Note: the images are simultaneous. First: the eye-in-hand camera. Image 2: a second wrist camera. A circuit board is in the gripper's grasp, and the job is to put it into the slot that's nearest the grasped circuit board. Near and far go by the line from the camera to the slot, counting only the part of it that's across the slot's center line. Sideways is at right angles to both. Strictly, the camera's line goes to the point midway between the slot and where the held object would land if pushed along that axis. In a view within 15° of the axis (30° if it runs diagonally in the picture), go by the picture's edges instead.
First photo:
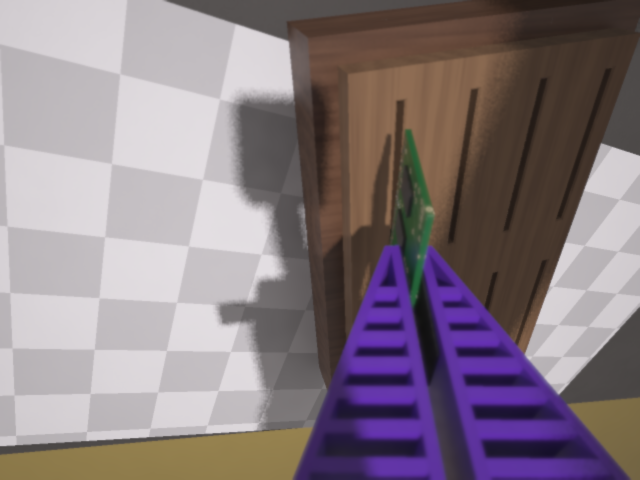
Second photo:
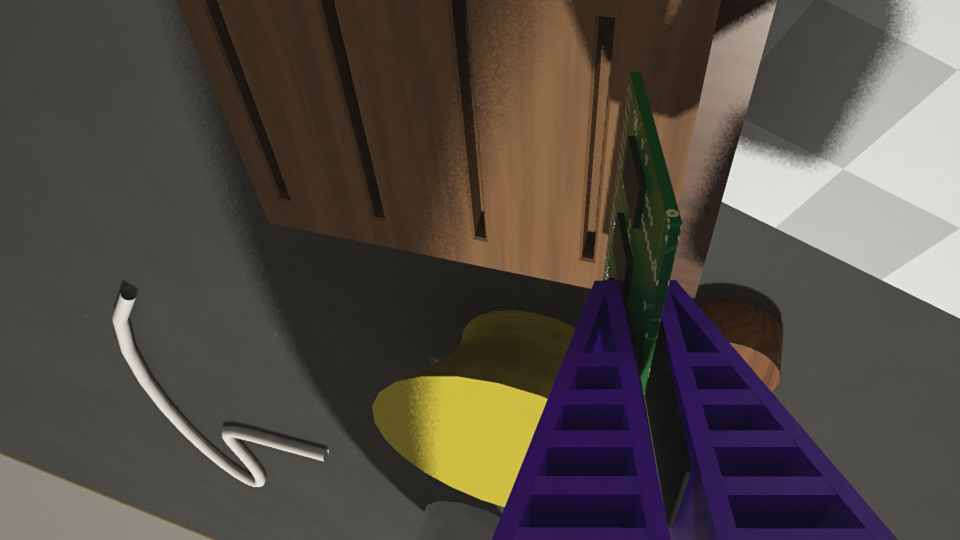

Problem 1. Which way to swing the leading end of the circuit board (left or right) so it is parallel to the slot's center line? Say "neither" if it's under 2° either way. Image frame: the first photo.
Left

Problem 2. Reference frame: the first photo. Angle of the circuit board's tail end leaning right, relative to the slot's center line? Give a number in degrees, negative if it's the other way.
-18

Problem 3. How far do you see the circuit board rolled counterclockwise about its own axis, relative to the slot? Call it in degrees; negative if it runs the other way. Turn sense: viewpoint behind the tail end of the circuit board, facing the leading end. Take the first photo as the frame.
-1
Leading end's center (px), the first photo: [396, 214]
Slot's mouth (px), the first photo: [396, 189]
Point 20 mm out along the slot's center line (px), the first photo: [423, 220]
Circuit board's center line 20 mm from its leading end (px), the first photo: [404, 262]
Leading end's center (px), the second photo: [614, 222]
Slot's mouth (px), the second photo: [595, 159]
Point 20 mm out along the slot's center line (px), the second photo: [570, 238]
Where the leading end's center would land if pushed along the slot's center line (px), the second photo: [629, 166]
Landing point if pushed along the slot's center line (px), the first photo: [378, 191]
